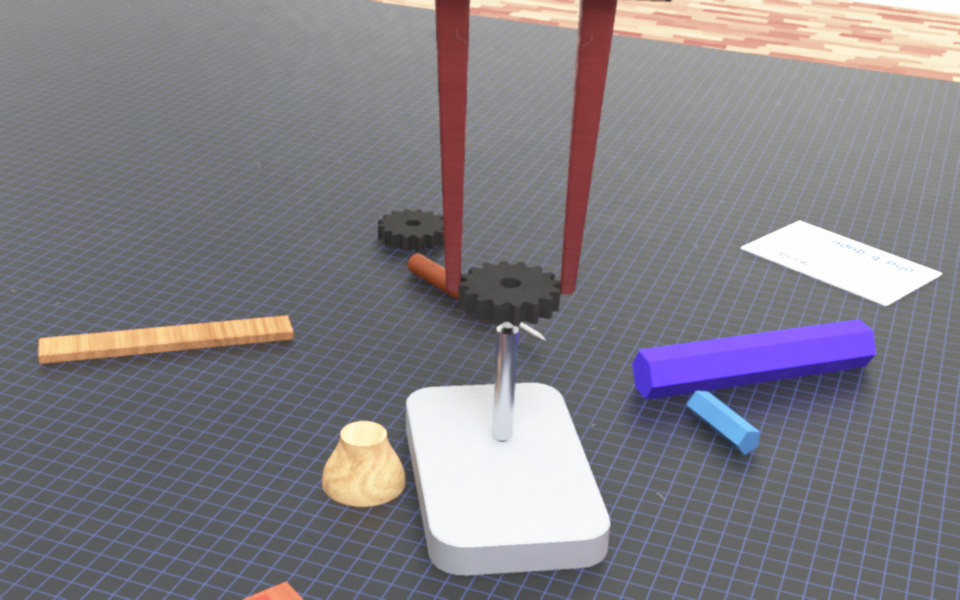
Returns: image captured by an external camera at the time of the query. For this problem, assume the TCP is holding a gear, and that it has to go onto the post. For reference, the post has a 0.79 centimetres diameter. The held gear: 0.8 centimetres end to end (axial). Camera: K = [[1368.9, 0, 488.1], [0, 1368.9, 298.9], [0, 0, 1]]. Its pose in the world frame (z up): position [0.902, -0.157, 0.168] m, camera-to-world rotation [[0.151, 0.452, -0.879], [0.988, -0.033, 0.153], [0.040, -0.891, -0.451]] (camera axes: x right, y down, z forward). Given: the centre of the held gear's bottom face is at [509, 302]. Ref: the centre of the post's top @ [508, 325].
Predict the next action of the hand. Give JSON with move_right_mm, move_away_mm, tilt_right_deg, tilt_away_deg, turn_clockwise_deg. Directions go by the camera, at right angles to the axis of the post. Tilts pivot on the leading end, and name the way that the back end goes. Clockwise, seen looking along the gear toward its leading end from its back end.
{"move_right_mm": 0.0, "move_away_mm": 0.0, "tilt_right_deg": 0, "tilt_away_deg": 0, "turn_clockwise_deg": 0}
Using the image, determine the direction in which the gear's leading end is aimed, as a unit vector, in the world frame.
[0.00, 0.00, -1.00]
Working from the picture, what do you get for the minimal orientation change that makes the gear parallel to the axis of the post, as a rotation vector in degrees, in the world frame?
[0, 0, 0]
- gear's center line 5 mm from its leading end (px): [509, 289]
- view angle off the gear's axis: 63.0 degrees
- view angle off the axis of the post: 62.1 degrees
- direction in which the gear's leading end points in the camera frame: [-0.04, 0.89, 0.45]
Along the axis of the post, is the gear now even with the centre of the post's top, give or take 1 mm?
no
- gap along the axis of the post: 9.2 mm
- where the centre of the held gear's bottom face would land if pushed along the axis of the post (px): [507, 325]
